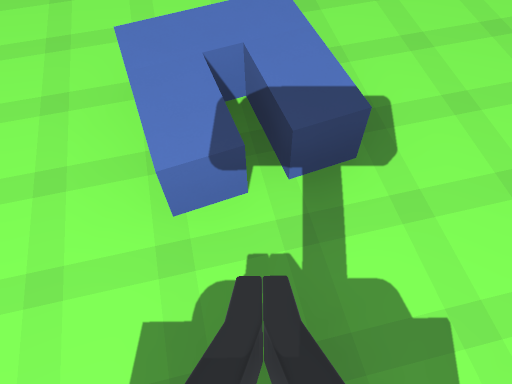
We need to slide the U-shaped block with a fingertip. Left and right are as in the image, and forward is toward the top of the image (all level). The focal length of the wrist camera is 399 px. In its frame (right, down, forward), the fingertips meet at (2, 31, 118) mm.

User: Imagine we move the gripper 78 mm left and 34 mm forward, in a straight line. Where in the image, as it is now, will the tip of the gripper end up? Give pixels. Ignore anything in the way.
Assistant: (37, 200)

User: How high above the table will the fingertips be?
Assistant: 12 mm

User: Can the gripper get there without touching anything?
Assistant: Yes.
